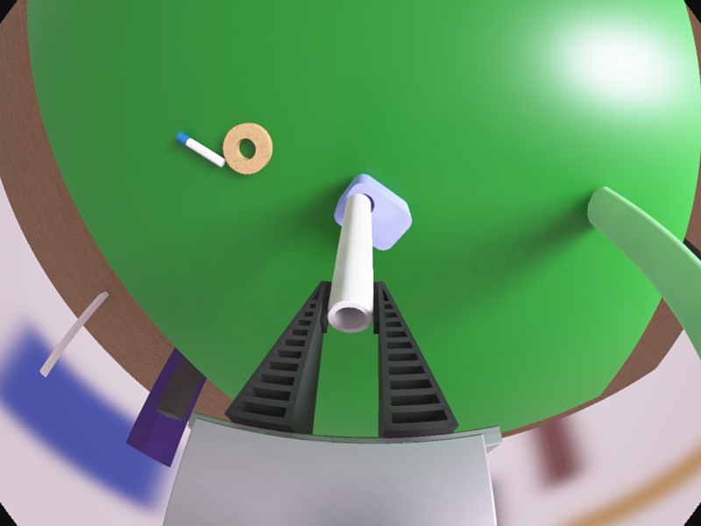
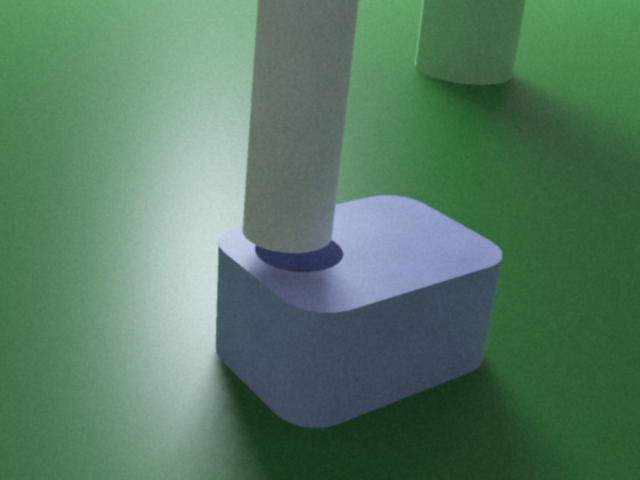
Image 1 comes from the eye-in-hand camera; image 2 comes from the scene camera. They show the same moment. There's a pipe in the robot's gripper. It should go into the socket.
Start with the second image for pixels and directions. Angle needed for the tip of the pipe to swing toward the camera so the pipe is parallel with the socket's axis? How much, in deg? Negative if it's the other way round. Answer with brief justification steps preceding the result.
If it were straight, the pipe would be seen about 64° from end-on
It's seen about 65° from end-on
Its tail end leans 65 - 64 = 1° away from the camera, so its tip points toward the camera
Final answer: -1

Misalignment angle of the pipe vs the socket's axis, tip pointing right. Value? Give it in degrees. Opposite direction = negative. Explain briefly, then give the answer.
Tip at [287, 233]
50 mm back along its center line: [308, 3]
If it were straight, that would be at [302, 3]
The difference has a component of 5.5 px right
At about 5.1 px/mm, that's 5.5 / 5.1 = 1.1 mm
Its tail end leans asin(1.1 / 50) = 1° that way, so its tip points left
Final answer: -1

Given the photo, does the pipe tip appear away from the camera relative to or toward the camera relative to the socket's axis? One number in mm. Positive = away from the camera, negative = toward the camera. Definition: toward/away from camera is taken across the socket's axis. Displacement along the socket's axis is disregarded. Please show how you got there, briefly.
The second image: tip at [287, 233], socket at [299, 250]
The first image: tip at [358, 205], socket at [362, 205]
Let g be the gap along the axis, d the offset away from the second image's camera, and s the offset to the right in the second image
s ≈ -2.9 mm
In the second image it looks 3.7 mm out along the axis: 0.89 g + 0.45 d = 3.7
In the first image it looks -3.3 mm across the axis (right is positive): 0.91 d + 0.41 s = -3.3
Solving: g = 5.3 mm, d = -2.3 mm
Final answer: -2.3
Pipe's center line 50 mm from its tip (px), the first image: [356, 235]
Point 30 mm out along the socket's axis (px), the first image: [360, 220]
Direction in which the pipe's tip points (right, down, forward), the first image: [0.05, -0.58, 0.82]
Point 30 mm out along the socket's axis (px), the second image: [308, 124]
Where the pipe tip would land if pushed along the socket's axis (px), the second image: [285, 254]
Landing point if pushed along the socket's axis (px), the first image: [358, 202]

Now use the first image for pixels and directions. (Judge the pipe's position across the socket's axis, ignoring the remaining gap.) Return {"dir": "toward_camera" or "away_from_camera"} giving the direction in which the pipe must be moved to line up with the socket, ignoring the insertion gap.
{"dir": "away_from_camera"}

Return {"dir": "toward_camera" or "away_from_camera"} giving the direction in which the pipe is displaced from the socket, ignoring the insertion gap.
{"dir": "toward_camera"}
